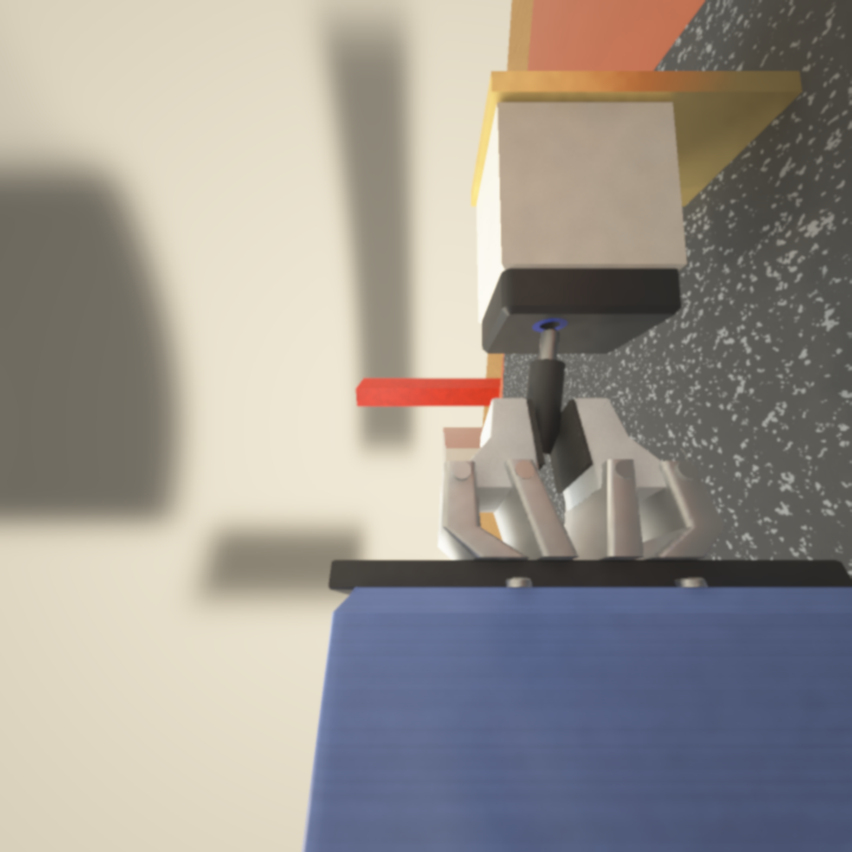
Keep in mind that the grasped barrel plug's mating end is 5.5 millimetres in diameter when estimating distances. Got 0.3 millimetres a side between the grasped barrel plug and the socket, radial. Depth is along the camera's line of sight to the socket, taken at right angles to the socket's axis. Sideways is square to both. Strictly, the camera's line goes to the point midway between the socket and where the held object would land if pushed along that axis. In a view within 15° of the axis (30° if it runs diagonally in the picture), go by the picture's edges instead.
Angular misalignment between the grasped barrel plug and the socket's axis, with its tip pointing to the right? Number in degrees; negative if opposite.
7
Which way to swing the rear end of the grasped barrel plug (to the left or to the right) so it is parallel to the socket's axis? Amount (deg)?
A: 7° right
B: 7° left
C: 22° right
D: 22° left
A
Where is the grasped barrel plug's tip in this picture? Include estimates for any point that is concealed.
x=550, y=330
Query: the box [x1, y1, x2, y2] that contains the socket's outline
[539, 321, 560, 329]
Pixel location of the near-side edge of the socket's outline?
x=549, y=321
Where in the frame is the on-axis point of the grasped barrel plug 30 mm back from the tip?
x=541, y=424
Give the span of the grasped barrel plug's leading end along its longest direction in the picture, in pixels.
13 px
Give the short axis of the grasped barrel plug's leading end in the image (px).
5 px
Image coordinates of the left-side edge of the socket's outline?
x=539, y=326
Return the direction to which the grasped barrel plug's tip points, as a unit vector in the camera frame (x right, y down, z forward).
[0.13, -0.99, 0.10]
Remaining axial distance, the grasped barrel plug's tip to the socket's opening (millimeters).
2.0 mm
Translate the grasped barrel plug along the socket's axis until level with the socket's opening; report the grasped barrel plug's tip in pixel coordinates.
x=550, y=324
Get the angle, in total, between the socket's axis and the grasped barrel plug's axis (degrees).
8°
